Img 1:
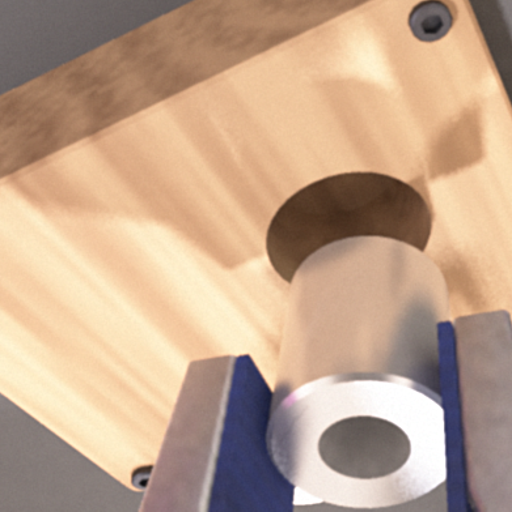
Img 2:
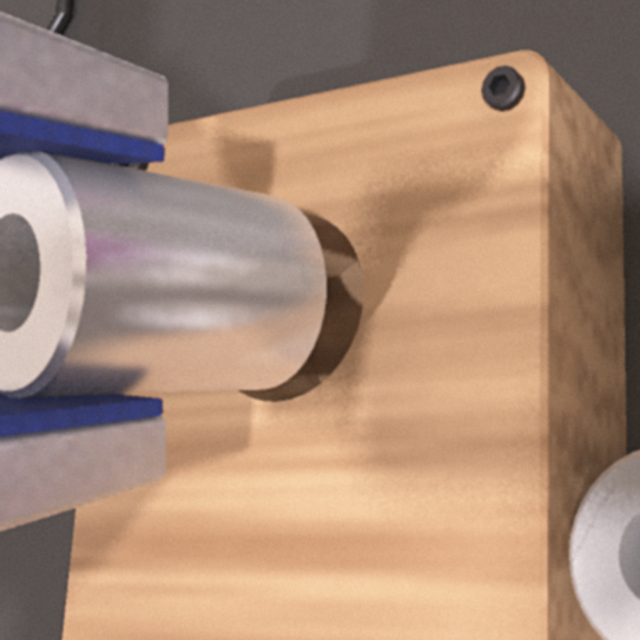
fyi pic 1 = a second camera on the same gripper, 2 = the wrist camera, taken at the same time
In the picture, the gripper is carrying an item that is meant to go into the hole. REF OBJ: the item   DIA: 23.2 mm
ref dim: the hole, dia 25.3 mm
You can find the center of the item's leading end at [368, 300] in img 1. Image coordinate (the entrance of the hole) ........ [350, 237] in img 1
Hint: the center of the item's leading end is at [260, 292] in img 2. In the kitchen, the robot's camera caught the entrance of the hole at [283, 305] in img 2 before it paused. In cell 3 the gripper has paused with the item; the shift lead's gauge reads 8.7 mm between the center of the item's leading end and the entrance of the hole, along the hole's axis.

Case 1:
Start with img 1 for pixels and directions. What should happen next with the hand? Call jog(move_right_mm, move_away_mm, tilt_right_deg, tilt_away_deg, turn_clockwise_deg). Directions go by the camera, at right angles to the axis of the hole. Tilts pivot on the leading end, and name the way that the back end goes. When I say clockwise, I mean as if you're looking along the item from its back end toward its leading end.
jog(-0.6, -4.7, 10, 8, 0)
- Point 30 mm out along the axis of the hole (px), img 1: [388, 408]
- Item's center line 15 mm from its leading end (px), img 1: [366, 379]
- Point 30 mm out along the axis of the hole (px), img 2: [53, 242]
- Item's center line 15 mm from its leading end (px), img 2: [128, 282]
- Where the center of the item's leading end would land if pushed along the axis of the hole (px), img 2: [312, 307]
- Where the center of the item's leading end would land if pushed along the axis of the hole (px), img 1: [359, 257]
